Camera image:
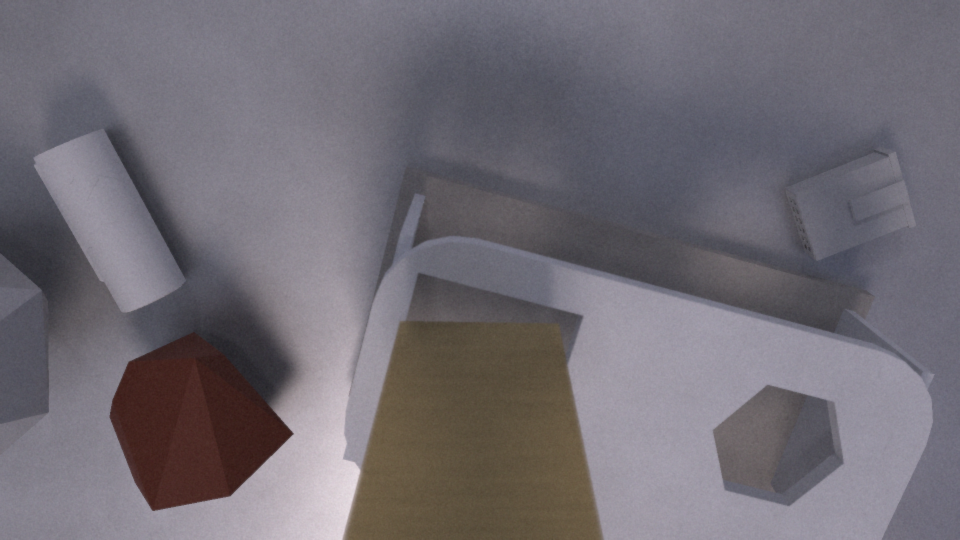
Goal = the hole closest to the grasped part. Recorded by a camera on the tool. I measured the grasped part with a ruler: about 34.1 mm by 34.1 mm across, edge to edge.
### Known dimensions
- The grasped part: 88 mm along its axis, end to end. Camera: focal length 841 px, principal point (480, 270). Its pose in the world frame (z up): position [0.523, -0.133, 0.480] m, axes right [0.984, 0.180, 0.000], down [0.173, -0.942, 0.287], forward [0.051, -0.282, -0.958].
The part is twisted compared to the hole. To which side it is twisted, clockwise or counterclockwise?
Counterclockwise

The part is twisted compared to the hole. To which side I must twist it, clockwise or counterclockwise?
Clockwise

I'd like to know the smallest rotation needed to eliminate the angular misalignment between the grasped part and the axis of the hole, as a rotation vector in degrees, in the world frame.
[-2, 0, 0]

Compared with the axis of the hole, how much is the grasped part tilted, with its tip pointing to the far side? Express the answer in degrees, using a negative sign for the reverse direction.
-2

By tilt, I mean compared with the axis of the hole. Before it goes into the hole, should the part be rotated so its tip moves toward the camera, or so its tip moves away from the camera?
It should be rotated so its tip moves away from the camera.

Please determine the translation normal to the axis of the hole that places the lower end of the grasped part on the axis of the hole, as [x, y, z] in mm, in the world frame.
[0.0, 0.7, 0.0]

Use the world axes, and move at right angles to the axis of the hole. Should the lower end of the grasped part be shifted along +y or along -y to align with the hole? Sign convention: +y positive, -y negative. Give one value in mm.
+0.7

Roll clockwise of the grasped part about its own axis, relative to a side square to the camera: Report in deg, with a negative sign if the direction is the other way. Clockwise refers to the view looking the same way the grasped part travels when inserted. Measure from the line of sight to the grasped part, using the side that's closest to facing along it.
-1

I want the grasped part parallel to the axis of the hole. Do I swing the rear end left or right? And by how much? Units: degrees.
1 degree right

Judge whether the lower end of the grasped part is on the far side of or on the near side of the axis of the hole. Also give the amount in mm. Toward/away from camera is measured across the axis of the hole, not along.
0.6 mm to the far side

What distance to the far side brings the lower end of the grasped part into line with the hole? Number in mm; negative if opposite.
-0.6

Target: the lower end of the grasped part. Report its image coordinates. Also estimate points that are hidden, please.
(478, 392)

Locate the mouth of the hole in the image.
(478, 370)

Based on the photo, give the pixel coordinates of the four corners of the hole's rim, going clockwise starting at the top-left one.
(418, 272), (583, 315), (535, 462), (378, 423)

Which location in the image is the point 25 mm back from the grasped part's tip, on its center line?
(476, 451)

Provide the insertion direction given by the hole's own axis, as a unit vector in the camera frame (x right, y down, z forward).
[0.00, -0.29, 0.96]

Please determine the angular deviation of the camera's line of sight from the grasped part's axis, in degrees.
27

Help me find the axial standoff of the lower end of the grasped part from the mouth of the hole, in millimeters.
10.4

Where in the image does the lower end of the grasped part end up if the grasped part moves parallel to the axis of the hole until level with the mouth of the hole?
(478, 373)
